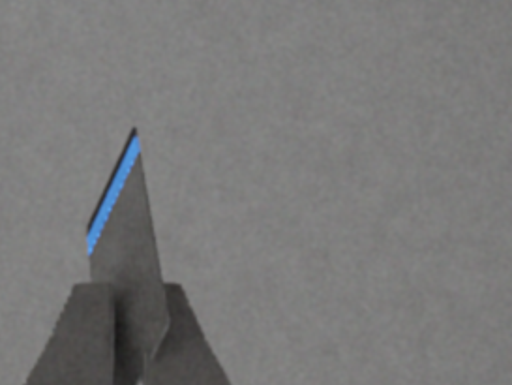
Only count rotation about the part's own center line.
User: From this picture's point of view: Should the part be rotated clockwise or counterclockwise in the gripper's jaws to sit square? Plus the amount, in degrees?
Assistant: counterclockwise, 24.0°

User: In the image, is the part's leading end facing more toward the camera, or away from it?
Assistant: away

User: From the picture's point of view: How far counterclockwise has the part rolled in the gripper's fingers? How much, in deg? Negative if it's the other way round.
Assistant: -24.0

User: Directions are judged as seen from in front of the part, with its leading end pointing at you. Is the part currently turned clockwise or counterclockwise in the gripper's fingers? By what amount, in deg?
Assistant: counterclockwise, 24.0°
